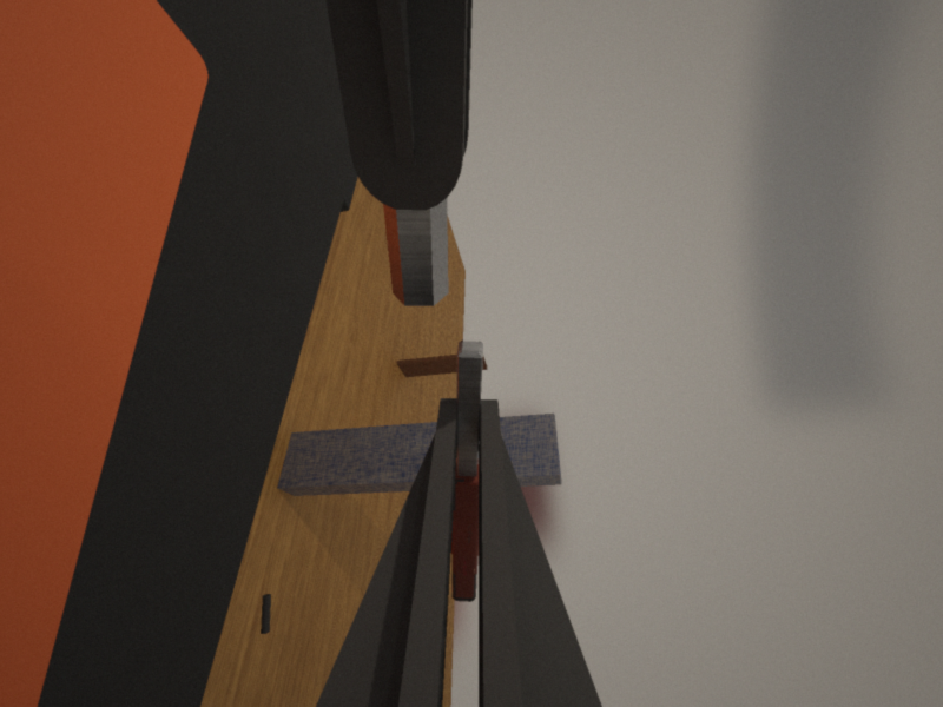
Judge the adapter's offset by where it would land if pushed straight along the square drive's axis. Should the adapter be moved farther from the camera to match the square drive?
No
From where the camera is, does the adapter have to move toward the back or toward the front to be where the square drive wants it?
front
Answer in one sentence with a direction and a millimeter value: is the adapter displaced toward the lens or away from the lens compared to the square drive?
It is displaced 7.6 mm away from the lens.
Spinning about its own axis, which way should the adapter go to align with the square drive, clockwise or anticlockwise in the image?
It should go clockwise.
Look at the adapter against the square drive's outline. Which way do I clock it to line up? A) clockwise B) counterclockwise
A
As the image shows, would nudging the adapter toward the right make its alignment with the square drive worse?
No
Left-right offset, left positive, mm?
12.0 mm
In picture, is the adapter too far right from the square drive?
No
